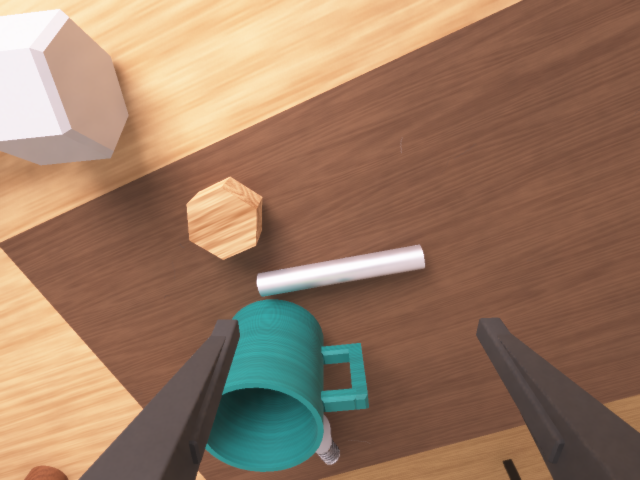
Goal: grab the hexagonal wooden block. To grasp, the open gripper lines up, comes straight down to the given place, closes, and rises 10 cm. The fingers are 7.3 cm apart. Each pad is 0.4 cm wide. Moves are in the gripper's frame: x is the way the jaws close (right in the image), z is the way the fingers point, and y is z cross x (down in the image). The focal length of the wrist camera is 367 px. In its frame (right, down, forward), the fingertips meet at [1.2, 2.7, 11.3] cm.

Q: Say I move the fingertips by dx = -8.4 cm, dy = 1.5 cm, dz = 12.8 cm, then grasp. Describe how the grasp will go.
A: It's held firmly, and lifts cleanly.

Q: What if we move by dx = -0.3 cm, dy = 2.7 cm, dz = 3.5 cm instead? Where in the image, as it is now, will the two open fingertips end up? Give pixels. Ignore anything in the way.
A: [256, 327] and [428, 326]

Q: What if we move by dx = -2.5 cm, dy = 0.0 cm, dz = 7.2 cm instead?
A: [217, 234] and [368, 233]
